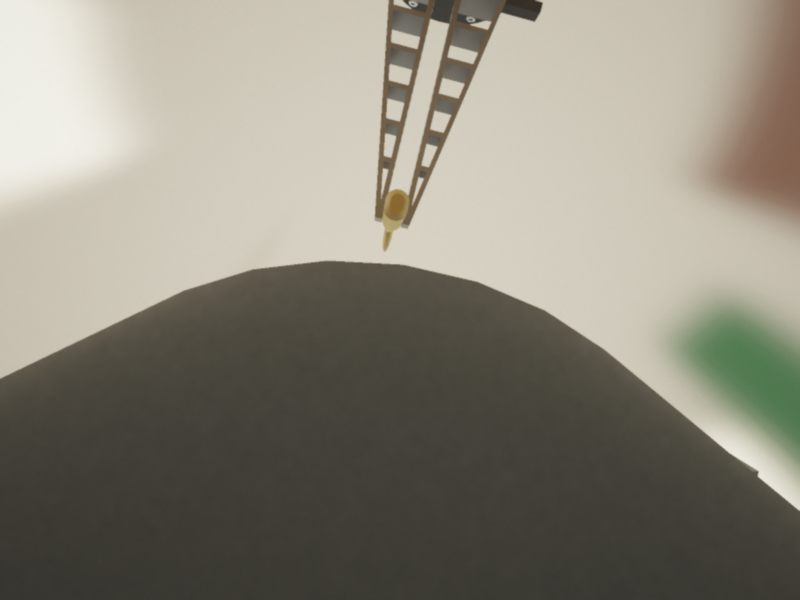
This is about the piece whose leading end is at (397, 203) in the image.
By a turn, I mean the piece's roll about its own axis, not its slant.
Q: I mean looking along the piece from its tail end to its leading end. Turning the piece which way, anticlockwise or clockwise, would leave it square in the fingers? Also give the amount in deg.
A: Anticlockwise, 2°
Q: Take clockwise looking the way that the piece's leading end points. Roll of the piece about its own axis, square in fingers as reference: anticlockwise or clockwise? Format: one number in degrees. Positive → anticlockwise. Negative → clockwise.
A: -2
